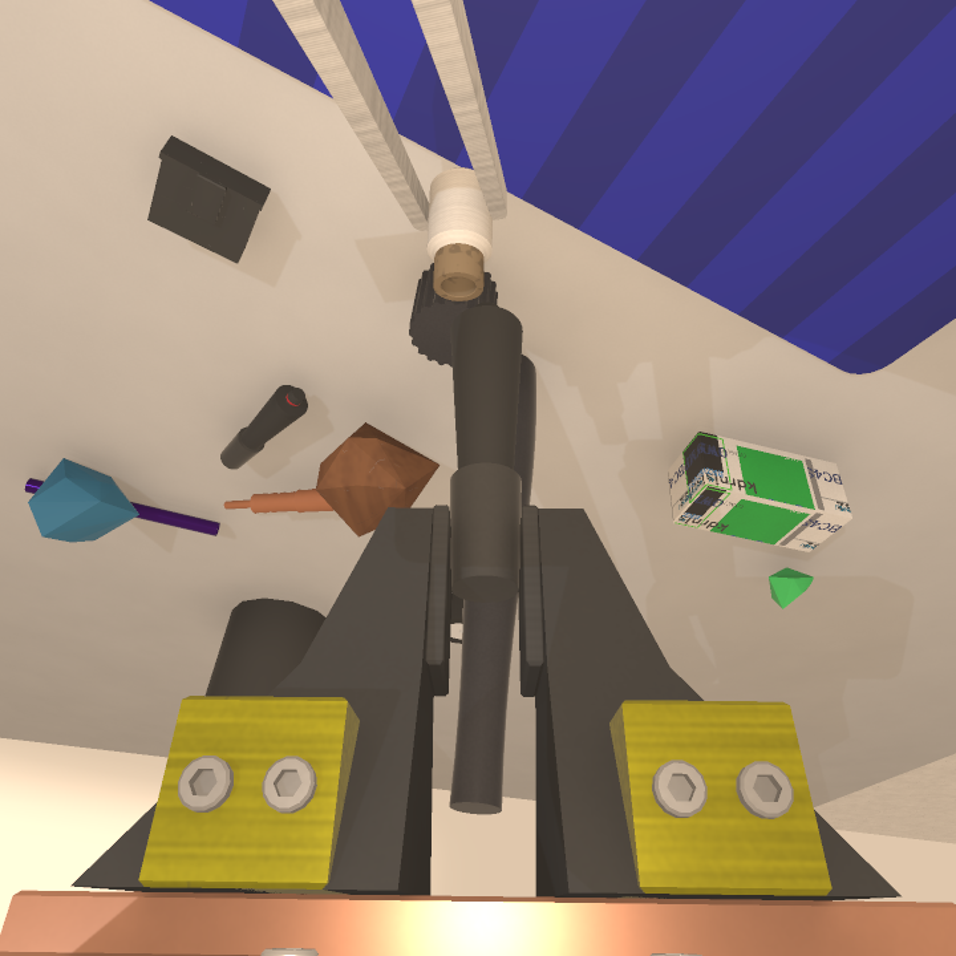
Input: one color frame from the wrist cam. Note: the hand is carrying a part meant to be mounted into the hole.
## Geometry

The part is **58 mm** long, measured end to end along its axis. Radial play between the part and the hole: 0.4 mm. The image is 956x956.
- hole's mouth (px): (458, 287)
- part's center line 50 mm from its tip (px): (485, 543)
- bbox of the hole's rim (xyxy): [441, 277, 475, 296]
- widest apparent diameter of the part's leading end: 30 px
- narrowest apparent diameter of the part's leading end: 22 px
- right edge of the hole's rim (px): (475, 287)
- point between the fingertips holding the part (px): (485, 529)
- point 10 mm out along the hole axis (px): (456, 333)
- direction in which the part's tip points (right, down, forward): [0.01, -0.84, 0.54]
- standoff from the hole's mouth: 3 mm
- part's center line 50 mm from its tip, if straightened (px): (482, 568)
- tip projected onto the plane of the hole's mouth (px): (487, 298)
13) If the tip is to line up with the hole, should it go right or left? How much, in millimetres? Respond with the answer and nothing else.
left, 6 mm
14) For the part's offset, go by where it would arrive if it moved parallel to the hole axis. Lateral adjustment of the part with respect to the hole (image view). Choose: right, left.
Left
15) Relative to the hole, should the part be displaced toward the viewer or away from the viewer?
Toward the viewer
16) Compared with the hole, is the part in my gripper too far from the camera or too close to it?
It's too far from the camera.
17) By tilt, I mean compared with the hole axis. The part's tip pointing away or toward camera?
away
